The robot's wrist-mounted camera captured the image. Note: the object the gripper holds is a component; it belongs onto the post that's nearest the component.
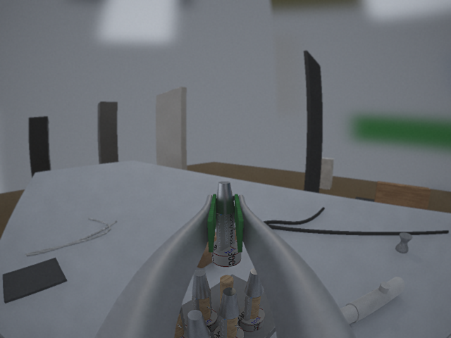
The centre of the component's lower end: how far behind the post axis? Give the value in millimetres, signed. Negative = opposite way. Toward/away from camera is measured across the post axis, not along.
-2

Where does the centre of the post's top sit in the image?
(226,278)

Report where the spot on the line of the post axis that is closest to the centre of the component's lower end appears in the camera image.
(226,257)

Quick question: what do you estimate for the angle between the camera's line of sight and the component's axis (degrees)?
55

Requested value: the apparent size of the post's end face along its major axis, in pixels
12

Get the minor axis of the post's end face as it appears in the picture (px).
7

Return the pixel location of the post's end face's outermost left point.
(220,278)

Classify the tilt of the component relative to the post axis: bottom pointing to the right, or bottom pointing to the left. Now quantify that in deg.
2 deg right

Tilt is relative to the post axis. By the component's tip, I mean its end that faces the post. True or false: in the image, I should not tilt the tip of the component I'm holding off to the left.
False

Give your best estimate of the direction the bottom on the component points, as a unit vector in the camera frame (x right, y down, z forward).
[0.03, 0.99, 0.16]

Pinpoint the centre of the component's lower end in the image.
(226,259)

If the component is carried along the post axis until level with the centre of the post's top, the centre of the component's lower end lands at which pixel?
(226,279)
